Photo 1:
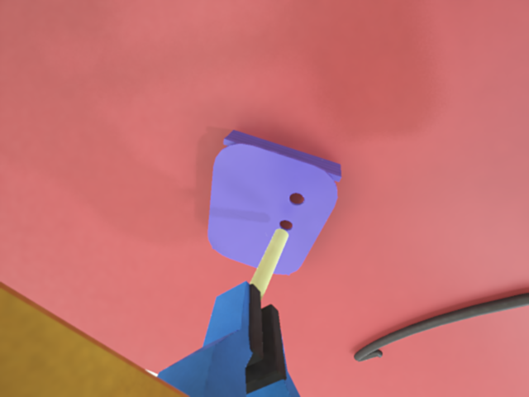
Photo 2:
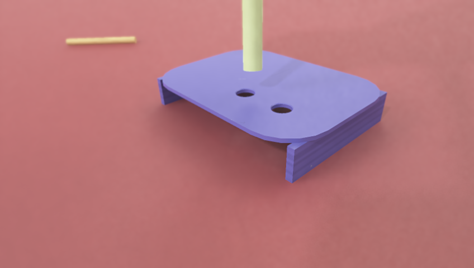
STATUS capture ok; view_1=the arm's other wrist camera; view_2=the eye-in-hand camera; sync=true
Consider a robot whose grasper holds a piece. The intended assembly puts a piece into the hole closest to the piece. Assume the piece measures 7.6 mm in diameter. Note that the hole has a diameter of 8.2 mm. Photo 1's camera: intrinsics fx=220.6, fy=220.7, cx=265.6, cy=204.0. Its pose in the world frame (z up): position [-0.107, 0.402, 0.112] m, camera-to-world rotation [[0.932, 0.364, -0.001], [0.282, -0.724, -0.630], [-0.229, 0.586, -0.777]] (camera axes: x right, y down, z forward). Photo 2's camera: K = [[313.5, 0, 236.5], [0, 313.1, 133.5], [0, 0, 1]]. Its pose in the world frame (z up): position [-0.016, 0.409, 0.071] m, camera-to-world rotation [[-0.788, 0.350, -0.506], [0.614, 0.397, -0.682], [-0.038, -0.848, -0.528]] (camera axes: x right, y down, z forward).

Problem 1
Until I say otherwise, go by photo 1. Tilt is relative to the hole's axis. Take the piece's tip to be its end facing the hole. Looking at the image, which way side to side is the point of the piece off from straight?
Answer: Right

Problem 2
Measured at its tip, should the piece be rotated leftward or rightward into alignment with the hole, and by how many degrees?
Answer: Leftward, 8°

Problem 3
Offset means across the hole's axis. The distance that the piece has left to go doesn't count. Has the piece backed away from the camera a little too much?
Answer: No

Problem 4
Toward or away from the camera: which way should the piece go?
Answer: Away from the camera

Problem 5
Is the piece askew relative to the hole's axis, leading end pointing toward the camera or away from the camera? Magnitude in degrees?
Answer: Toward, 6°

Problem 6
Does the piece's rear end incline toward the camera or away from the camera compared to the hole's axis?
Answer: Away
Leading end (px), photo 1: [281, 233]
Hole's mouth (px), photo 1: [285, 225]
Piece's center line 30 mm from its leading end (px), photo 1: [260, 281]
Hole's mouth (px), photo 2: [245, 92]
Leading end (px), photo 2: [252, 69]
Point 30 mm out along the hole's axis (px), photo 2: [243, 18]
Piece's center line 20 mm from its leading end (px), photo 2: [252, 16]
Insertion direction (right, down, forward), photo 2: [0.04, 0.85, 0.53]
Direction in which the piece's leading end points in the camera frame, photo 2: [0.02, 0.93, 0.37]
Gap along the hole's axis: 10.6 mm
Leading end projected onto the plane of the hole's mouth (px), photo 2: [253, 93]
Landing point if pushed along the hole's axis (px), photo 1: [284, 221]
